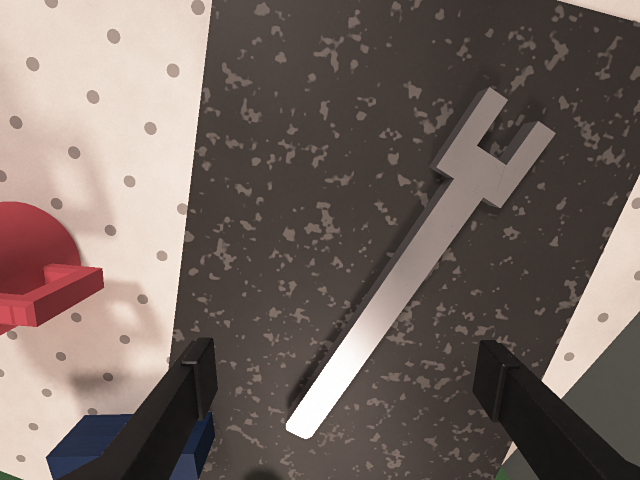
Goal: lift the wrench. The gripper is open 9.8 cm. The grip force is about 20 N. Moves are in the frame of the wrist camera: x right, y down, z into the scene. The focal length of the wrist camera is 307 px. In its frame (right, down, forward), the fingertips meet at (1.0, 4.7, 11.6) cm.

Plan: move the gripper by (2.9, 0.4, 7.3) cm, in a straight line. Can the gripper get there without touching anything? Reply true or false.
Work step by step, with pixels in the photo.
Path of the gripper's tip: (345, 365) to (383, 322)
Height above the table: 8.1 cm to 1.1 cm
Nothing is in the way.
Answer: true

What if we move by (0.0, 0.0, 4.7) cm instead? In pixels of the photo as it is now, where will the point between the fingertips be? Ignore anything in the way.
(338, 330)

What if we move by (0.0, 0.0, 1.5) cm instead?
(342, 350)

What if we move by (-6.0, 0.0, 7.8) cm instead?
(240, 315)
